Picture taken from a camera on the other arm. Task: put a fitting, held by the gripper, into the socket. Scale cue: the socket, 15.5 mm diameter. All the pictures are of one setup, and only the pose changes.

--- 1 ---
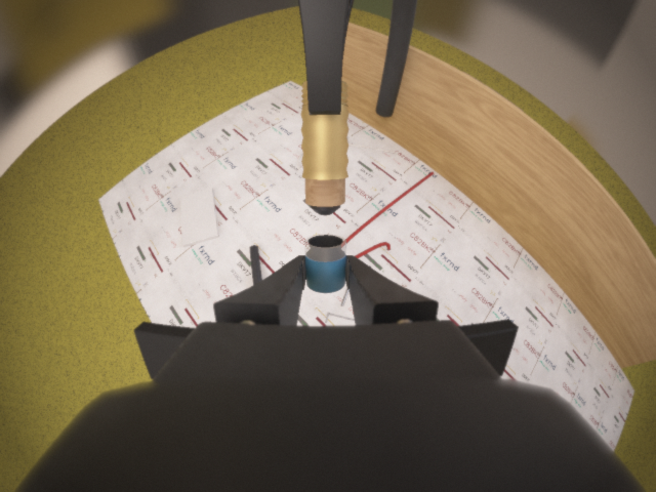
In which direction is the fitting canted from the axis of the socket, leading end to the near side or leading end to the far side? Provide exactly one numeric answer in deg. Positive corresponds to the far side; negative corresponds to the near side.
0

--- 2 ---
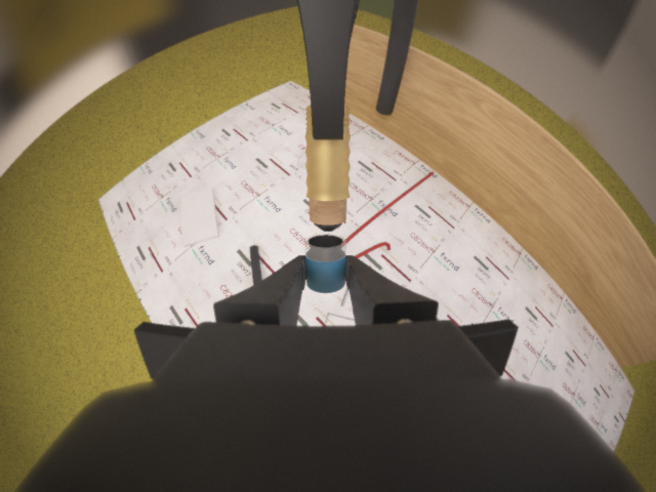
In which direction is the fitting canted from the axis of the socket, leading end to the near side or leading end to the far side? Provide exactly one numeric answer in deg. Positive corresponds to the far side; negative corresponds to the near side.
2

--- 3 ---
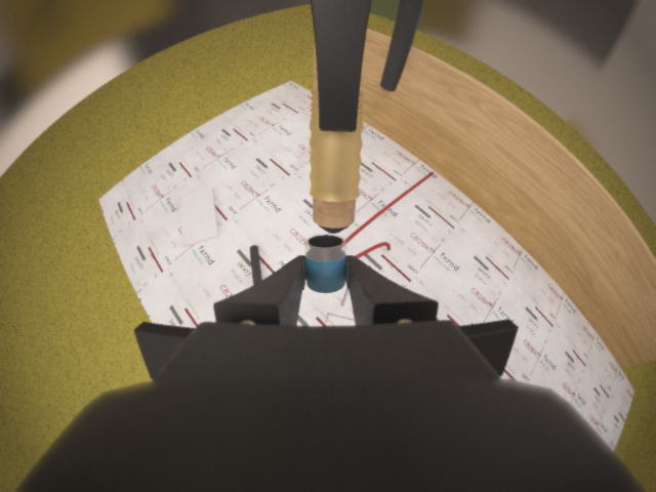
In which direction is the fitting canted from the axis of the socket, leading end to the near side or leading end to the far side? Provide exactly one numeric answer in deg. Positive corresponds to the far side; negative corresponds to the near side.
7

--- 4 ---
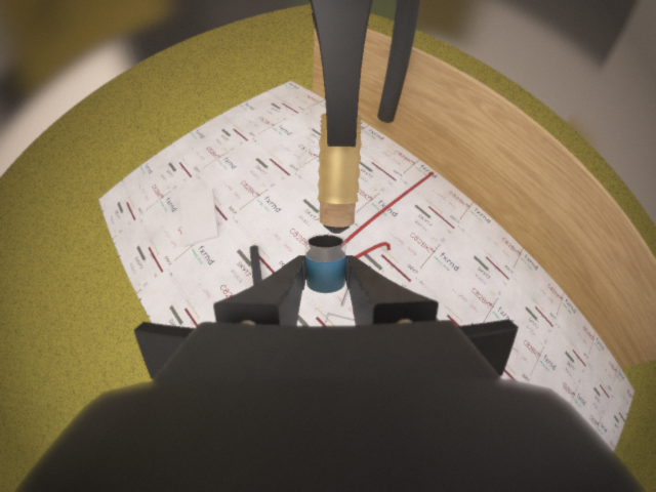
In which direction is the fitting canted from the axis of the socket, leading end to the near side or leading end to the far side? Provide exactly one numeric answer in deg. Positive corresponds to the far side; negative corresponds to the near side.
0

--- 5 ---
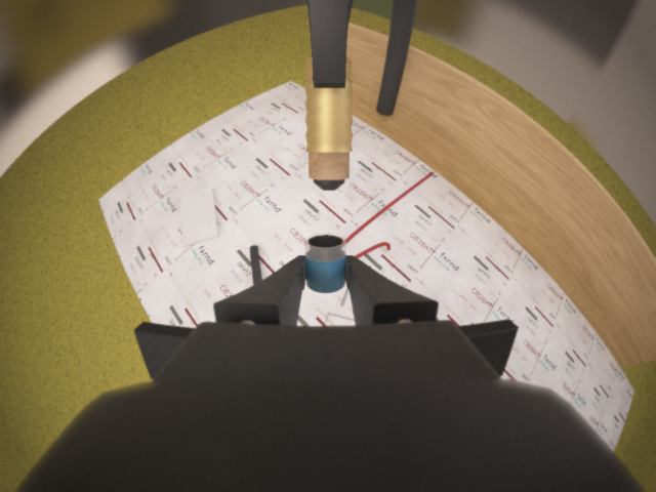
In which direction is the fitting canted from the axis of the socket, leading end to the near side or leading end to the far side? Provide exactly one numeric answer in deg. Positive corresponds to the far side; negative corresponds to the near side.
-1
